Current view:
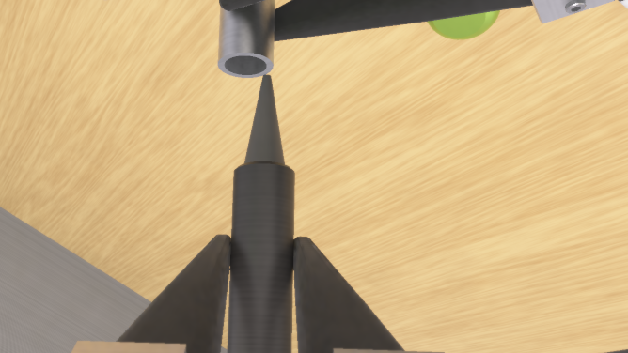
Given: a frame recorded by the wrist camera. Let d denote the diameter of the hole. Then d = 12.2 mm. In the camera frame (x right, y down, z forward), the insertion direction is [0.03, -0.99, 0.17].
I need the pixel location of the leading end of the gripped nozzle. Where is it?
(266, 76)

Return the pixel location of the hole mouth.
(245, 65)

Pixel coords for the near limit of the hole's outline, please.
(245, 55)

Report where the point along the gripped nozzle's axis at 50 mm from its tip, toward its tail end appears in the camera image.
(262, 251)

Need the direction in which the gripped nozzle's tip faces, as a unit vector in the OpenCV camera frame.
[0.03, -0.99, 0.17]

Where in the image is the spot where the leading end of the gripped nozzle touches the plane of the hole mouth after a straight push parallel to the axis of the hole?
(267, 62)

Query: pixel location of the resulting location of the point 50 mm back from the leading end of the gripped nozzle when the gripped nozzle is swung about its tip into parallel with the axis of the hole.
(262, 251)

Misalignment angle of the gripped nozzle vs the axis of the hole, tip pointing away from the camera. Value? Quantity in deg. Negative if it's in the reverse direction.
0

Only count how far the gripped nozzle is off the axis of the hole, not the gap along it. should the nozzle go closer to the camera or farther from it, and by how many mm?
farther from the camera, 2.3 mm

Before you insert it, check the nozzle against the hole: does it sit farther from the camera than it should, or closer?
Closer

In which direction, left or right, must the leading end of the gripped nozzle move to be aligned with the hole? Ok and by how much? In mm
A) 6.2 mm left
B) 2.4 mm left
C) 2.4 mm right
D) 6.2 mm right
A

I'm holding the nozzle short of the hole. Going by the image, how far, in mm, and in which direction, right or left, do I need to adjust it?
6.2 mm, left
